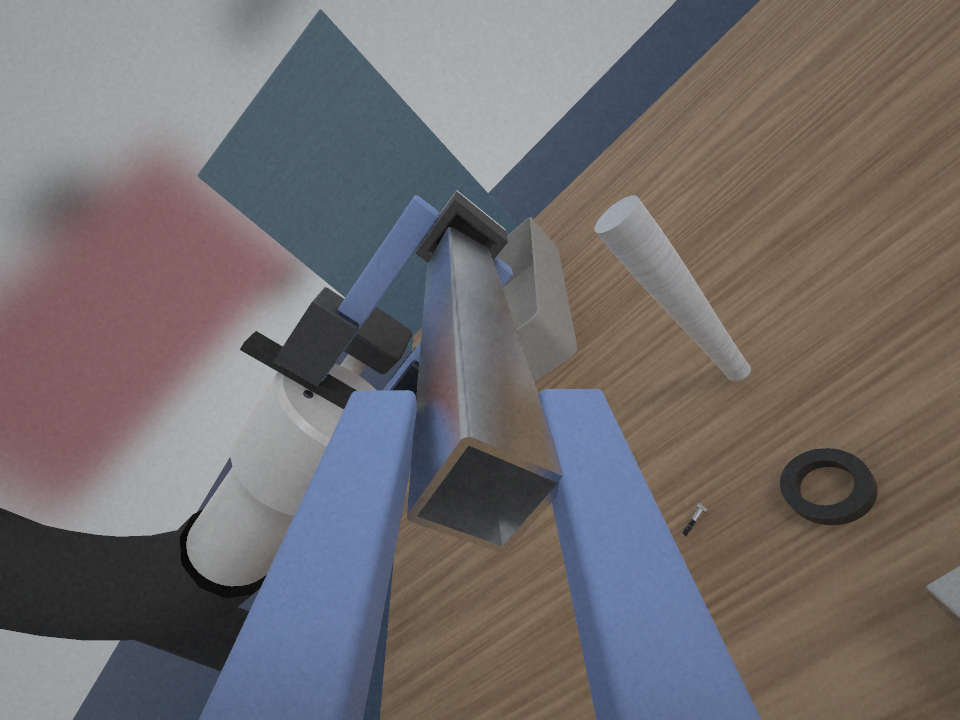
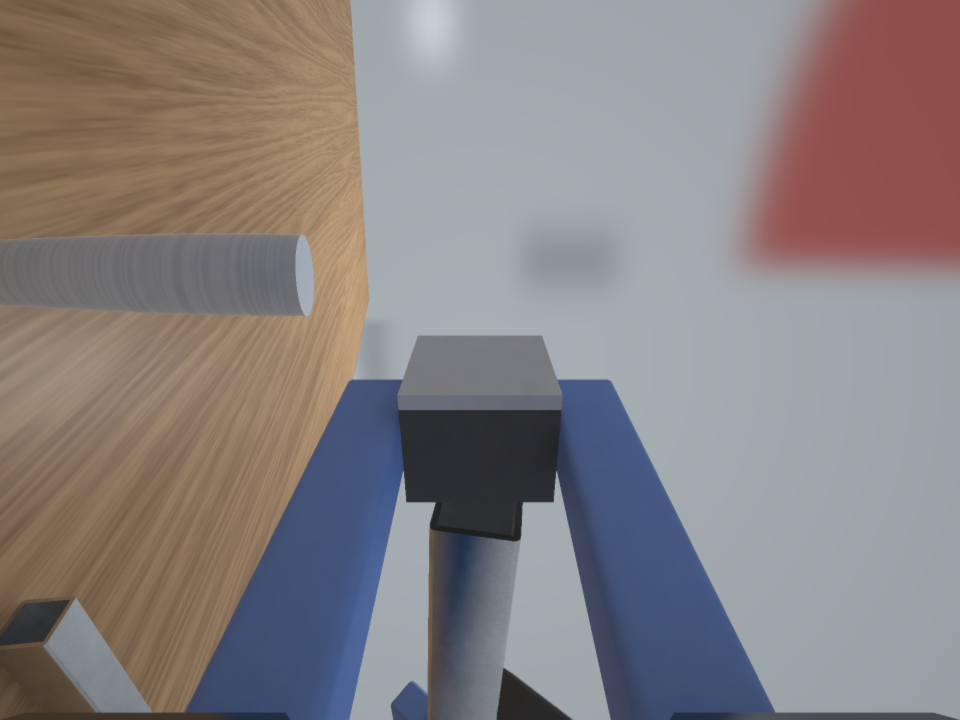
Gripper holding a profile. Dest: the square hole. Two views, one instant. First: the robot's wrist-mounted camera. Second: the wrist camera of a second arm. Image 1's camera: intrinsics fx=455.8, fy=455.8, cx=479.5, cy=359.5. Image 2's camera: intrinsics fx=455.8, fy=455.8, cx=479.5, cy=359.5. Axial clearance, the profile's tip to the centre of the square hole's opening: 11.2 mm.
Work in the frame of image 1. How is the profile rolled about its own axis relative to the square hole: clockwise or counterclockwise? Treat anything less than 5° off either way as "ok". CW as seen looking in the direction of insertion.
counterclockwise
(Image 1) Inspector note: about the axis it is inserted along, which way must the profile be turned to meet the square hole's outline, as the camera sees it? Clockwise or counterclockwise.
clockwise
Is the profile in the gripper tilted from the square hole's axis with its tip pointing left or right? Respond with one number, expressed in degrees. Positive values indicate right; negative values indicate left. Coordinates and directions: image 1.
-4
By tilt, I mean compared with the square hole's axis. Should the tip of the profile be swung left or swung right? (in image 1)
It should be swung right.
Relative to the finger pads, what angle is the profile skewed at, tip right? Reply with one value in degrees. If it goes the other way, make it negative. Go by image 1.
-4
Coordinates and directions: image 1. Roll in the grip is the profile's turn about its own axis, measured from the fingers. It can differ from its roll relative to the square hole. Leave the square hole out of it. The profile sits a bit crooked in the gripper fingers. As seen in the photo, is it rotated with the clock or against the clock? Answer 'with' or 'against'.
with
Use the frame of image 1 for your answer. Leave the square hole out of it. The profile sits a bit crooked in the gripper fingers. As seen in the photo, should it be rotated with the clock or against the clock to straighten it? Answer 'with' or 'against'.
against
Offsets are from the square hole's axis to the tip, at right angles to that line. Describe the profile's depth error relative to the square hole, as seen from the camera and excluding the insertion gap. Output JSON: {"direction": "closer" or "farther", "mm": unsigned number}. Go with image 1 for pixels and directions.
{"direction": "farther", "mm": 1.6}
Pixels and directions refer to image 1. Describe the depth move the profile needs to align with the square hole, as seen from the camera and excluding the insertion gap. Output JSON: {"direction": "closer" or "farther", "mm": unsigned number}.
{"direction": "closer", "mm": 1.6}
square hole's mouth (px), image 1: (461, 247)
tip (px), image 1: (458, 258)
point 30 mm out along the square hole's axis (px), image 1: (459, 269)
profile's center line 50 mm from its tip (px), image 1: (463, 304)
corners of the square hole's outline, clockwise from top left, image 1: (456, 214), (494, 243), (466, 279), (429, 251)
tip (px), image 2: (479, 502)
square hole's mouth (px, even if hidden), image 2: (479, 457)
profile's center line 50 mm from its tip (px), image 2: (469, 636)
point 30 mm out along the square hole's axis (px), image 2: (479, 555)
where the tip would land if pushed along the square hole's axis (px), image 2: (479, 462)
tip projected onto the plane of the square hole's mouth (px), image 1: (459, 251)
